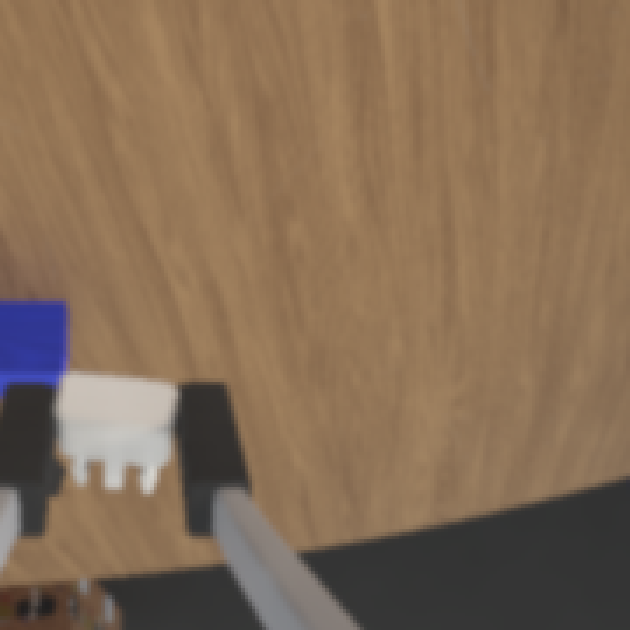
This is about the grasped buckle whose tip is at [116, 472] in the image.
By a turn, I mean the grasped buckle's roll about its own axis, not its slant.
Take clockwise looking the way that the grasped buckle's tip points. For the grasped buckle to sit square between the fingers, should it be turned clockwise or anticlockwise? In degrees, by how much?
Anticlockwise, 7°
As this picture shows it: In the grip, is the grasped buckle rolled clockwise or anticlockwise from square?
Clockwise
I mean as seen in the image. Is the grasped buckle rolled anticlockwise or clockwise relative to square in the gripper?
Clockwise
